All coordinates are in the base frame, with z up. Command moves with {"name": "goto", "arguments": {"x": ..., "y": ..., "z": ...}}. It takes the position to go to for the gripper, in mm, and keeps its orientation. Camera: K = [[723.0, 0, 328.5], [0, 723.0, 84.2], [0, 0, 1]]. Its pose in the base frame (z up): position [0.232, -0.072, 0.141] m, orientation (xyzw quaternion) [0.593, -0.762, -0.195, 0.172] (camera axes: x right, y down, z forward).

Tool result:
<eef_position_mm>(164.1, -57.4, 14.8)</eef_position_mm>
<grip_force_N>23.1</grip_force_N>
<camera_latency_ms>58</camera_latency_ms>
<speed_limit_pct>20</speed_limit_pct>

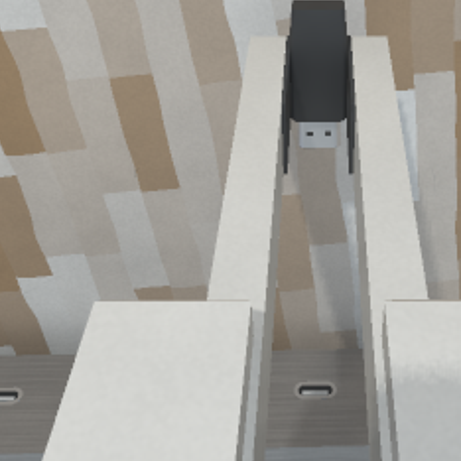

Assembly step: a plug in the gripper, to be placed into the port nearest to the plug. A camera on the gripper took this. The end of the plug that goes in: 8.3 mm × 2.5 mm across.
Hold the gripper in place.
{"name": "goto", "arguments": {"x": 164.1, "y": -57.4, "z": 14.8}}

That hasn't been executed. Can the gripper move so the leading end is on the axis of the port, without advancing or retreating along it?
{"name": "goto", "arguments": {"x": 164.3, "y": -56.7, "z": 14.8}}
